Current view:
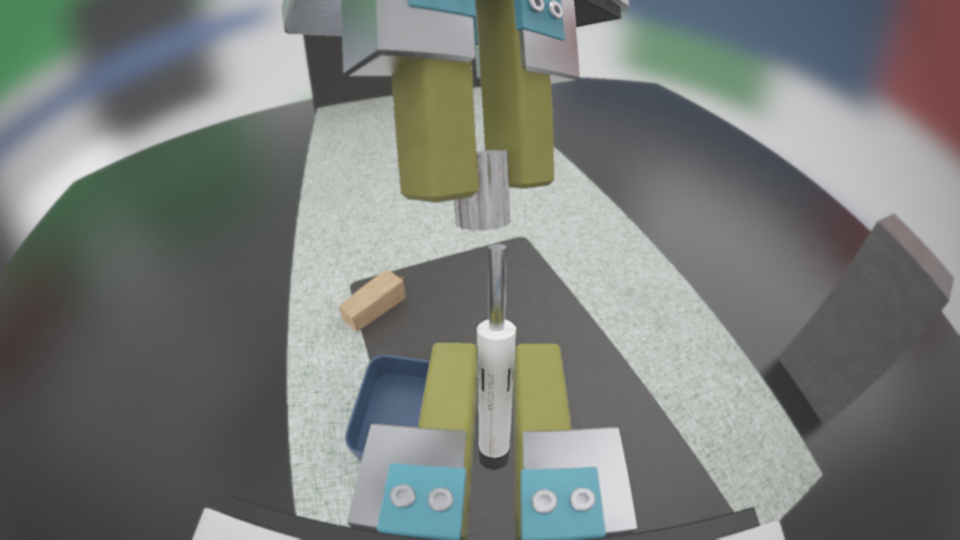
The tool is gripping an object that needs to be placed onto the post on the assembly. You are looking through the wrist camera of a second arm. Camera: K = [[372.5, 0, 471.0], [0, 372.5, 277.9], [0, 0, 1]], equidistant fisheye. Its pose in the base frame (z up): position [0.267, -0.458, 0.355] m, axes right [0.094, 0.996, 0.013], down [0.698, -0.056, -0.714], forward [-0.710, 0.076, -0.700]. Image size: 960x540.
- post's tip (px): (497, 246)
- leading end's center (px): (483, 223)
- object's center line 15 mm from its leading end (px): (479, 168)
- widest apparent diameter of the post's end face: 18 px
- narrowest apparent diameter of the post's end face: 6 px
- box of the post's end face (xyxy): [488, 244, 506, 249]
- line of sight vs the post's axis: 71 degrees
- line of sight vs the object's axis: 76 degrees
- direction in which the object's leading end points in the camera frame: [0.06, 0.92, 0.38]
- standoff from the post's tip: 6.8 mm
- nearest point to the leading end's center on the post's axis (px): (497, 223)
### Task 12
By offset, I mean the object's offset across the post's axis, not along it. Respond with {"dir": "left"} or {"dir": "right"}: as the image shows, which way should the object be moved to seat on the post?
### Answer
{"dir": "right"}
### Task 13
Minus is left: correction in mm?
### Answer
3.8 mm
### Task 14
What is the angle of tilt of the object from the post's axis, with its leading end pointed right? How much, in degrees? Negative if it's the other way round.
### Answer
2
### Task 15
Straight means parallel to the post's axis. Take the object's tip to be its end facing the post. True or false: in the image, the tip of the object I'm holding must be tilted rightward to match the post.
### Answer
False
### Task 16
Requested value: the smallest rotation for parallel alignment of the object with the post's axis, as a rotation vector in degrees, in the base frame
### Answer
[-2, 1, -1]
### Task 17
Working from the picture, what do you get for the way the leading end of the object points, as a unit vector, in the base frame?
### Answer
[0.38, 0.04, -0.92]
